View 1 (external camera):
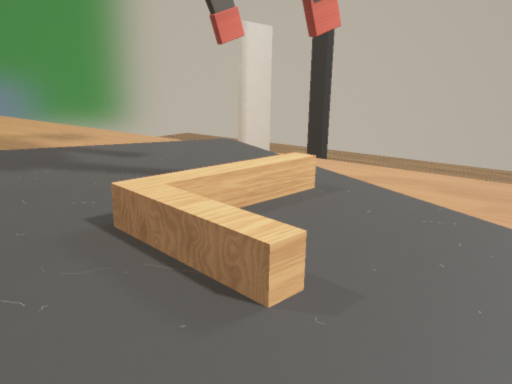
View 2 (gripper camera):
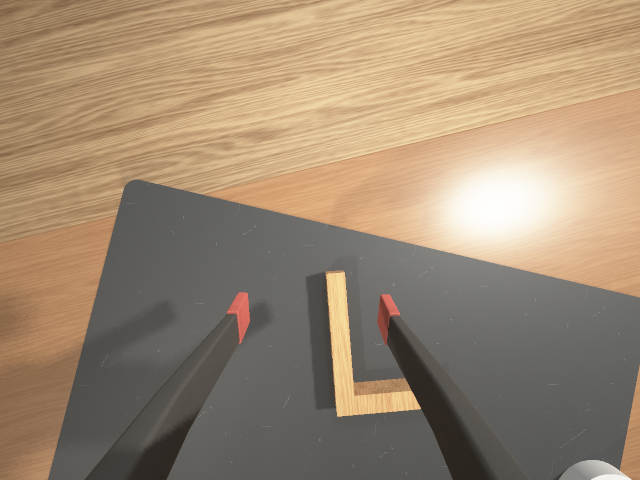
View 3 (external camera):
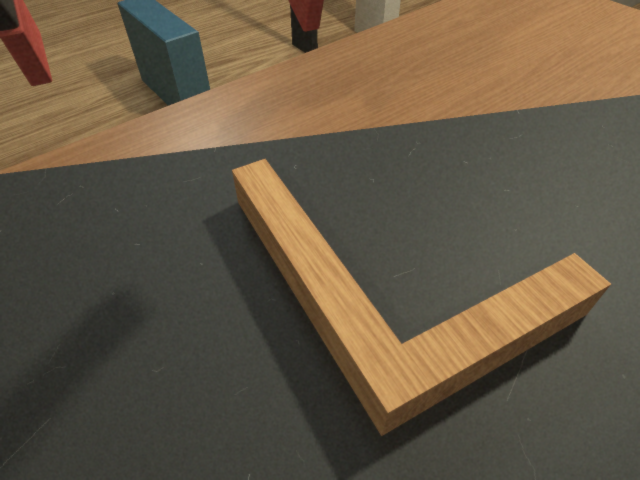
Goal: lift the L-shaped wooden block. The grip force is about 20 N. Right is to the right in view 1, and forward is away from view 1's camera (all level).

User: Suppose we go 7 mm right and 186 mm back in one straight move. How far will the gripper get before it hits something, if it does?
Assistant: All the way
